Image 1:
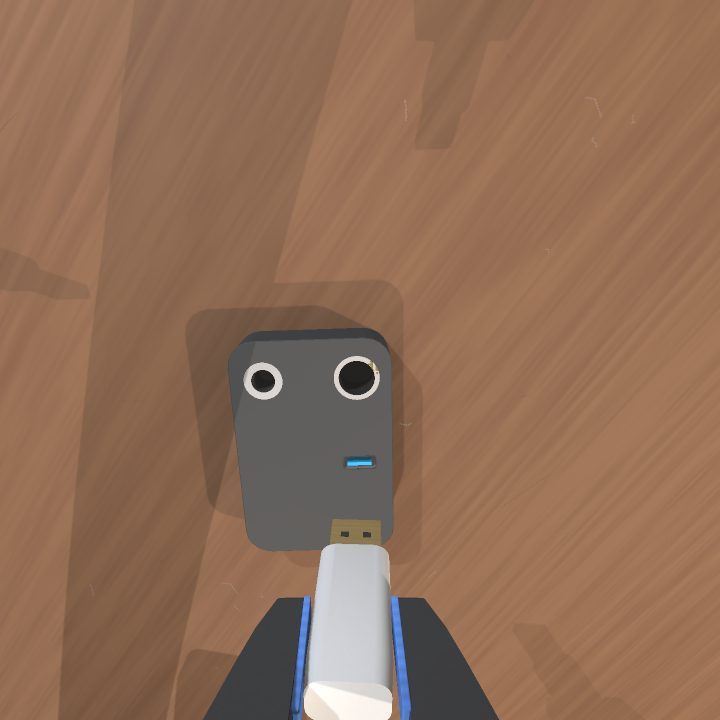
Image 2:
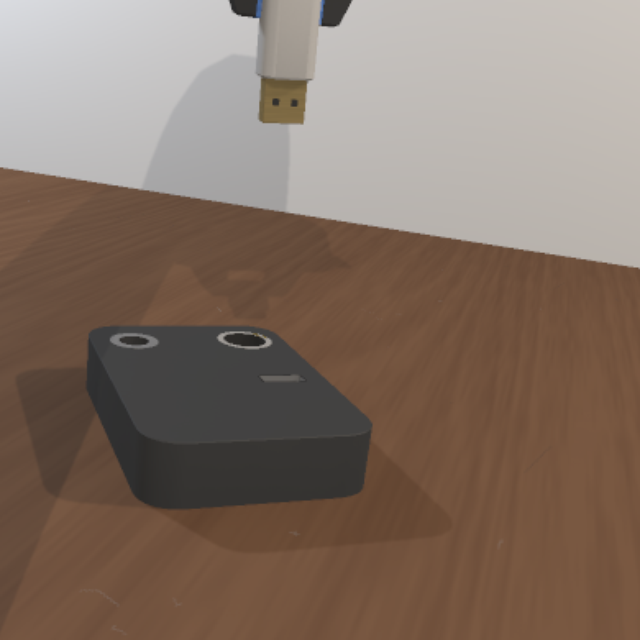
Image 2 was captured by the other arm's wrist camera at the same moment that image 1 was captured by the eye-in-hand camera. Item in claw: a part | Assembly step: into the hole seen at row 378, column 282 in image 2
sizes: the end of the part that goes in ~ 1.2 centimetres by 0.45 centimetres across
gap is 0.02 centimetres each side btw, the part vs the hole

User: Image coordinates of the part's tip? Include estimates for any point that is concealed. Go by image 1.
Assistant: (356, 526)

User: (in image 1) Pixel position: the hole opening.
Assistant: (359, 462)

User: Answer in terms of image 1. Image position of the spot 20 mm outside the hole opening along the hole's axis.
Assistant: (360, 489)

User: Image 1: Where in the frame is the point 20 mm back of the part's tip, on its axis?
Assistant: (353, 588)

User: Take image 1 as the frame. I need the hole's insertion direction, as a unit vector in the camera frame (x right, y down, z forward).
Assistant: [0.00, -0.29, 0.96]

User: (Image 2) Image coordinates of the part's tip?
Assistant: (280, 122)

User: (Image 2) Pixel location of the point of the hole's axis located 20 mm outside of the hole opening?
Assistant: (289, 310)

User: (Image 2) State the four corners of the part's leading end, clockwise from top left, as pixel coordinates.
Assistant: (258, 120), (298, 121), (303, 124), (262, 122)

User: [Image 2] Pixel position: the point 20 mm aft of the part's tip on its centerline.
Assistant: (287, 46)

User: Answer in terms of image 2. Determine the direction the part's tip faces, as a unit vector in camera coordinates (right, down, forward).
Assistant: [-0.09, 0.92, 0.39]

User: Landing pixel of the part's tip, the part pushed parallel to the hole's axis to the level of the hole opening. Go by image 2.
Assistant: (257, 356)

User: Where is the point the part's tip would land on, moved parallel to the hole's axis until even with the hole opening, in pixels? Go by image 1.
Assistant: (354, 418)

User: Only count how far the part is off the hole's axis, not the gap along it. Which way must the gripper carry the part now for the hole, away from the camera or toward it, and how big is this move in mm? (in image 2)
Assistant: Toward the camera, 17 mm.

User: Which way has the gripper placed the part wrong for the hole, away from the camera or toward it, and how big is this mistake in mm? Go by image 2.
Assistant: Away from the camera, 17 mm.

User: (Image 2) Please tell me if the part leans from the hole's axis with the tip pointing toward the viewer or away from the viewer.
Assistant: away

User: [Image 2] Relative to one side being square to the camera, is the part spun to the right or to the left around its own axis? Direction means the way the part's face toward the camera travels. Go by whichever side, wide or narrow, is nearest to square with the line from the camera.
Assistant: right
